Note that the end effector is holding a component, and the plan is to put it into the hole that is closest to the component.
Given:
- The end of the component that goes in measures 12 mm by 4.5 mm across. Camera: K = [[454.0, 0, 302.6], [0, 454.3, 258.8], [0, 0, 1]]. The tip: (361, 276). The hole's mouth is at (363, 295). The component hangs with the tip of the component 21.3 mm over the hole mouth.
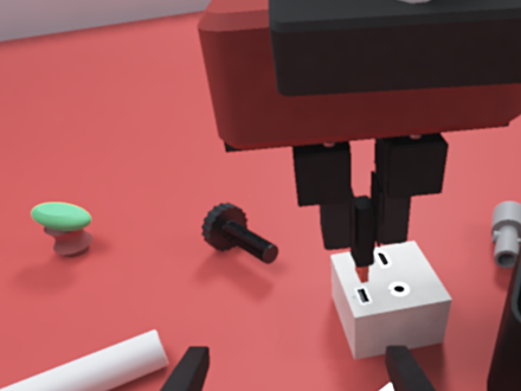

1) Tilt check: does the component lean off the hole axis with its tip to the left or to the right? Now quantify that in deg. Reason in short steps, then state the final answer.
Tip at (361, 276)
30 mm back along its center line: (362, 231)
If it were straight, that would be at (362, 231)
The difference has a component of 0.0 px to the right
At about 2.01 px/mm, that's 0.0 / 2.01 = 0.0 mm
Its upper end leans asin(0.0 / 30) = 0° that way
Answer: 0°

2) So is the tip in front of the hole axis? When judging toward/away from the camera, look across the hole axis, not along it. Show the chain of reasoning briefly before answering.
Tip at (361, 276), hole at (363, 295)
Gap along the axis ≈ 21.3 mm
Pushed straight in, it lands at (361, 303)
Its miss has a component of 8.5 px toward the viewer
Scale that way ≈ 1.21 px/mm
Offset = 8.5 / 1.21 = 7.0 mm
Answer: yes

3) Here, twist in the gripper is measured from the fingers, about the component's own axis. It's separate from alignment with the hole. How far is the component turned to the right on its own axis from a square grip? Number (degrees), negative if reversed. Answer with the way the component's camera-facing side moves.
+8

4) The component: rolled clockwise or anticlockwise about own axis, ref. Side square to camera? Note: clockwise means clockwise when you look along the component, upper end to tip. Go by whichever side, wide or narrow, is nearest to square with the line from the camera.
anticlockwise
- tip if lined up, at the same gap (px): (363, 267)
